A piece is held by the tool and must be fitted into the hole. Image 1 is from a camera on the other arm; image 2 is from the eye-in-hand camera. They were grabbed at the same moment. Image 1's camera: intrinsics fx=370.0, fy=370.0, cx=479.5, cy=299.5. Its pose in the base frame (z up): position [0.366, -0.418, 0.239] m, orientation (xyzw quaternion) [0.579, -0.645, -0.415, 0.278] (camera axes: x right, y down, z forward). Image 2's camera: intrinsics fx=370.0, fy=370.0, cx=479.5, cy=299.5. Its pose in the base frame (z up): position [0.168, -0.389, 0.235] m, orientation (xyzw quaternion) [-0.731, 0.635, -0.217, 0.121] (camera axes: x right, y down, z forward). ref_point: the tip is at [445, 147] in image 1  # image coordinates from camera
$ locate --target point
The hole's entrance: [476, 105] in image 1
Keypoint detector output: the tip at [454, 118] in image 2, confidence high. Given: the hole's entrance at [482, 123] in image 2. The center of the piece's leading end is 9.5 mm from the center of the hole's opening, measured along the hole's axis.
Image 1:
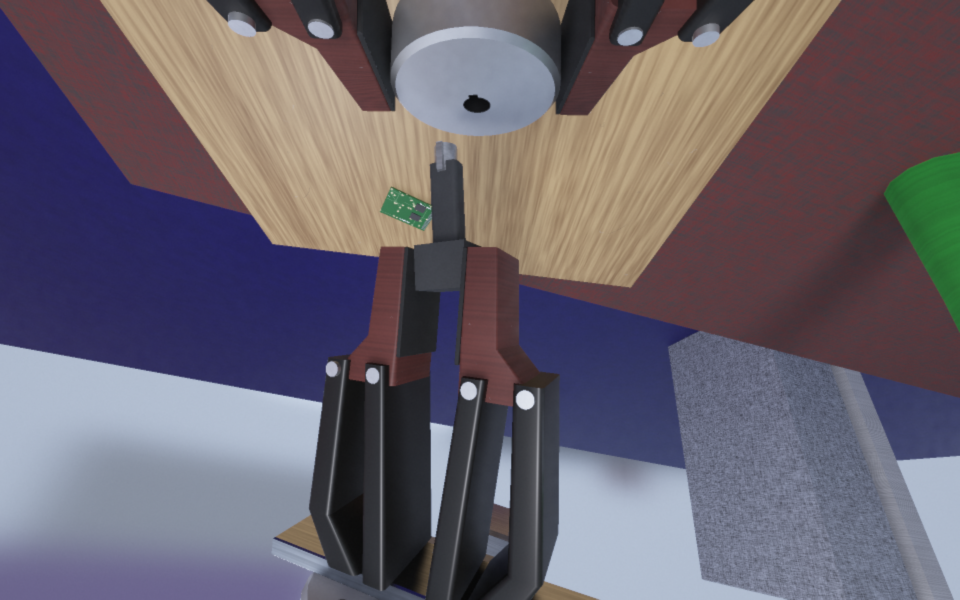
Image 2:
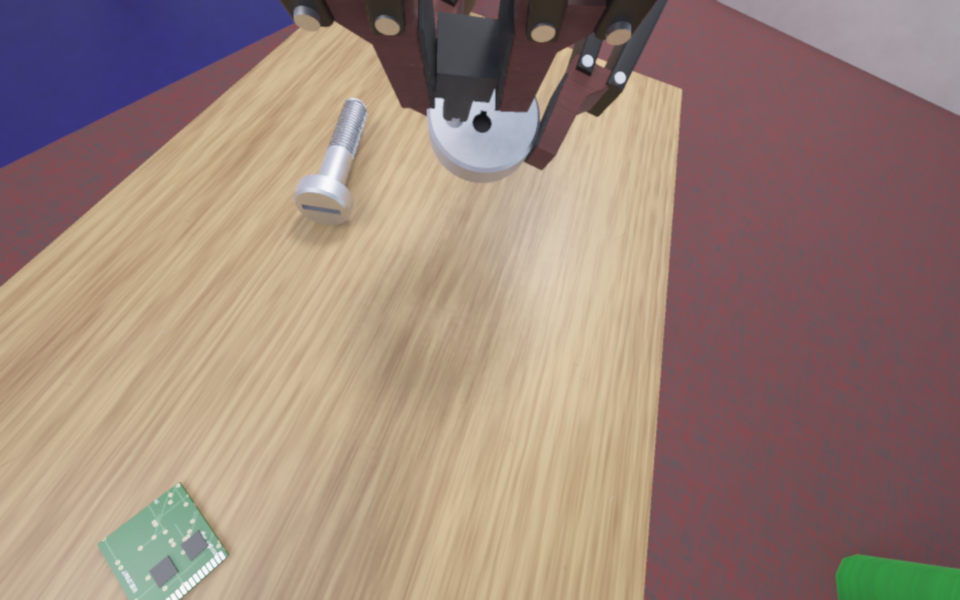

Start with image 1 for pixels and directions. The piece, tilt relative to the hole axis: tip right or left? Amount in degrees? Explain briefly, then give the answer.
Tip at [445, 147]
30 mm back along its center line: [449, 241]
If it were straight, that would be at [442, 241]
The difference has a component of 6.7 px right
At about 3.22 px/mm, that's 6.7 / 3.22 = 2.1 mm
Its rear end leans asin(2.1 / 30) = 4° that way, so its tip points left
Answer: 4° left
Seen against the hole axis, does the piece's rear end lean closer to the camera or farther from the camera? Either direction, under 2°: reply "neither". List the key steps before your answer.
Tip at [445, 147]
30 mm back along its center line: [449, 241]
If it were straight, that would be at [442, 241]
The difference has a component of 0.4 px farther from the camera
At about 0.67 px/mm, that's 0.4 / 0.67 = 0.6 mm
Its rear end leans asin(0.6 / 30) = 1° that way, so its tip points closer to the camera
Answer: neither
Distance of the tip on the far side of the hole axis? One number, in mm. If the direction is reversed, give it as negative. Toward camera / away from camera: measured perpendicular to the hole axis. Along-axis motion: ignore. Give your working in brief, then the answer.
Image 1: tip at [445, 147], hole at [476, 105]
Image 2: tip at [454, 118], hole at [482, 123]
Let g be the gap along the axis, d the offset away from image 1's camera, and s the offset to the right in image 1
s ≈ -9.2 mm
In image 1 it looks 12.0 mm out along the axis: 0.86 g + 0.51 d + 0.02 s = 12.0
In image 2 it looks -1.1 mm out along the axis: 0.43 g - 0.88 d - 0.2 s = -1.1
Solving: g = 9.4 mm, d = 8.0 mm
Answer: 8.0
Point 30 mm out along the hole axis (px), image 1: [474, 204]
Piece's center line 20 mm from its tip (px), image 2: [459, 92]
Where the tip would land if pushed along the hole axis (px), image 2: [453, 129]
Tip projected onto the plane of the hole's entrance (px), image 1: [446, 118]
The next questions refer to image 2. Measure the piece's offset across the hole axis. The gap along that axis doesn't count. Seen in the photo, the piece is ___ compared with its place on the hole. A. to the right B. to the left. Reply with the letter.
B
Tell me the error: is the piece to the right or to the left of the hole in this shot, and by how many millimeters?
To the left, 11.1 millimeters
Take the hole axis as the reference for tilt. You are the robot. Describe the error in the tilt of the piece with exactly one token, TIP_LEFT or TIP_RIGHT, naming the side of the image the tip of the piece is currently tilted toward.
TIP_LEFT
